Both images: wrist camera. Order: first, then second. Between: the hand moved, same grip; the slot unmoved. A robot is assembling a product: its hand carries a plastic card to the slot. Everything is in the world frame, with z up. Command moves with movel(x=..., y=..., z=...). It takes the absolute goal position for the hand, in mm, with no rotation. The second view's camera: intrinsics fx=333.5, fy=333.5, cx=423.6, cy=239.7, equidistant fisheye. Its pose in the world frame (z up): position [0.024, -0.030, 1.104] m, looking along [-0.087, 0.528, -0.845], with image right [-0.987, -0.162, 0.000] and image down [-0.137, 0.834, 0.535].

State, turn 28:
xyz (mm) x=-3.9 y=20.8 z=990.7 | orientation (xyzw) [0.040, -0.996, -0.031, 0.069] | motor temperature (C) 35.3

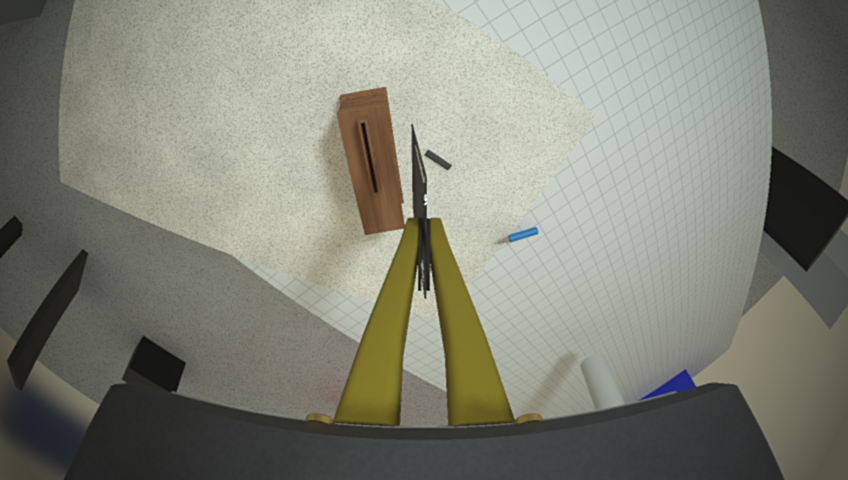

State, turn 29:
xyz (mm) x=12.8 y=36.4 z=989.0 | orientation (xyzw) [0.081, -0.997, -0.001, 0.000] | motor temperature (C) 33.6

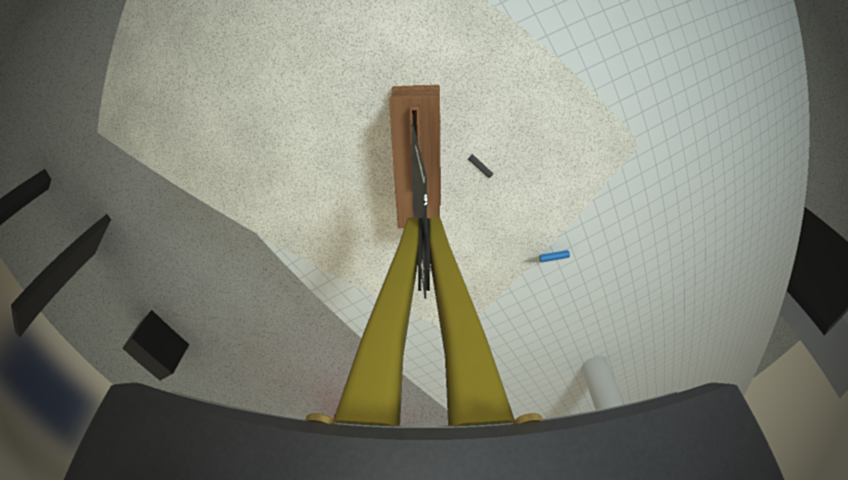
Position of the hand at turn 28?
x=-3.9 y=20.8 z=990.7
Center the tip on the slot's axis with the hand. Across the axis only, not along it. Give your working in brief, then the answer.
Now at x=12.8 y=36.4 z=989.0
Move by x=-1.1 y=0.3 z=0.0
x: 12.8 - 1.1 = 11.7
y: 36.4 + 0.3 = 36.7
z: 989.0 + 0.0 = 989.0
Answer: movel(x=11.7, y=36.7, z=989.0)
